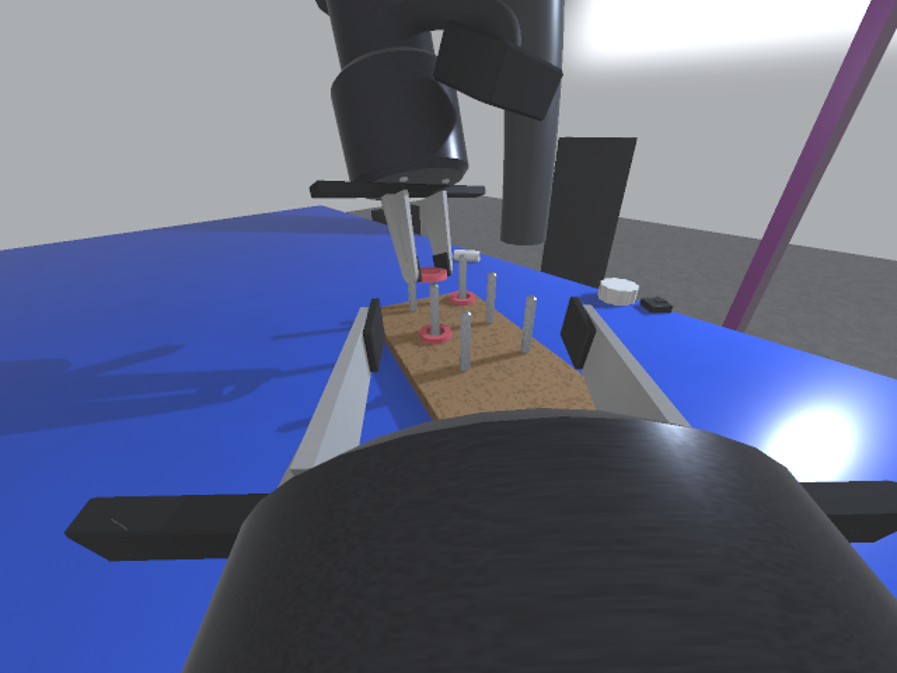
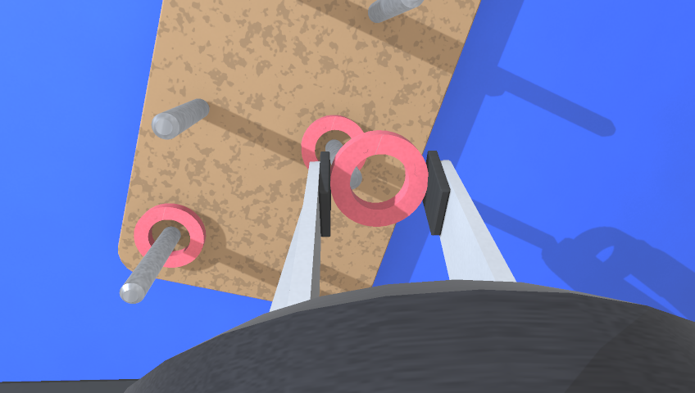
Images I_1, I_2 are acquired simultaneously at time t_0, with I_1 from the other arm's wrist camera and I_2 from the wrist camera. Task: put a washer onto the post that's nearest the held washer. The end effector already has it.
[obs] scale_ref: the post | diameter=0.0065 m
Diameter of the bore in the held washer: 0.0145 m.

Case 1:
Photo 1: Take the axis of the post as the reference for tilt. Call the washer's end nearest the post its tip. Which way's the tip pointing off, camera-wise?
Toward the camera.
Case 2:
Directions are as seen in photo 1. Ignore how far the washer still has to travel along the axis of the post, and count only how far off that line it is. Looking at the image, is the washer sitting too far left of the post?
Yes
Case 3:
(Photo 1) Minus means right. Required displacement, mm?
-2.7 mm
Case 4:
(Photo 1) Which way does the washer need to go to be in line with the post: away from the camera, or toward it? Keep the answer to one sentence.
It needs to go away from the camera.
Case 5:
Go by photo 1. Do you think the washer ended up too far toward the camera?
Yes
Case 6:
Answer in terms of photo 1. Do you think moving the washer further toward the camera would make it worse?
Yes
